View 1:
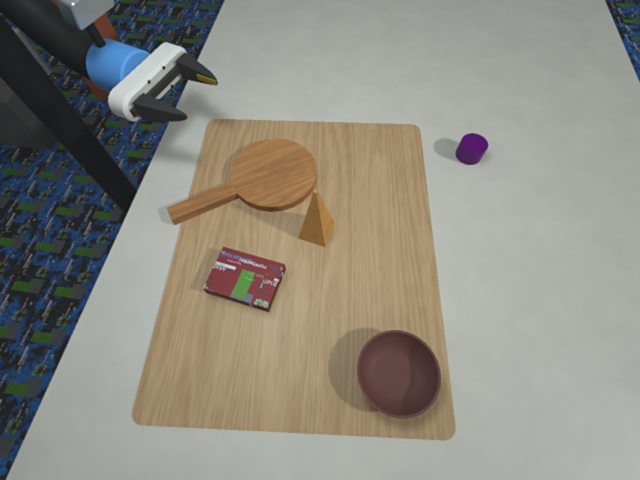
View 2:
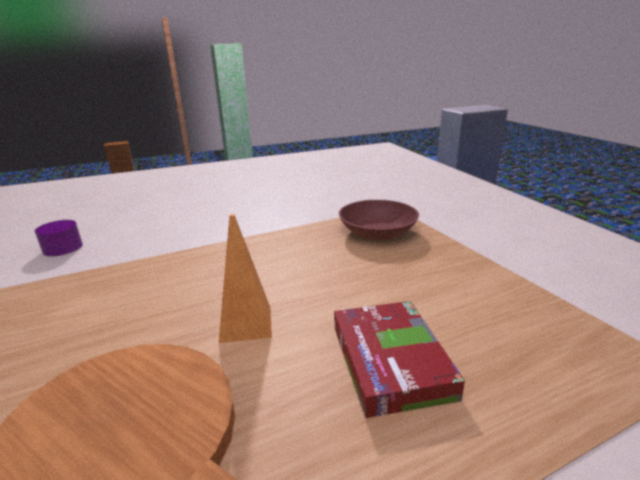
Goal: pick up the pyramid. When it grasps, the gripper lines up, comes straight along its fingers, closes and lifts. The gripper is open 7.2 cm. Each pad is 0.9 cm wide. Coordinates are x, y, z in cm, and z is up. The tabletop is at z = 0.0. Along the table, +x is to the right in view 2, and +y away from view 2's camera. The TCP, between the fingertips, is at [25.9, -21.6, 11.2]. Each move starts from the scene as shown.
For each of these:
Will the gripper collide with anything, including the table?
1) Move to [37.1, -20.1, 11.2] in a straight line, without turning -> No
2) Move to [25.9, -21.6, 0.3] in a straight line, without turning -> Yes
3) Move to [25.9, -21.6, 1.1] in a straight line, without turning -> Yes
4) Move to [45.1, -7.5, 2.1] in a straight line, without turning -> Yes
